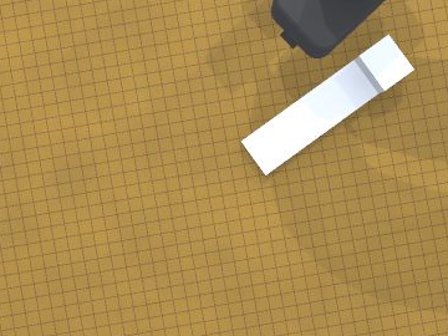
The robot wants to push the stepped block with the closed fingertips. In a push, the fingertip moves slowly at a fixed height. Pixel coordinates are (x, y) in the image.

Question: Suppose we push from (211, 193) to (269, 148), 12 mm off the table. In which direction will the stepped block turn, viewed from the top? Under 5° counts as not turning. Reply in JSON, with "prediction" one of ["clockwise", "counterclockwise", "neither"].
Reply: {"prediction": "neither"}
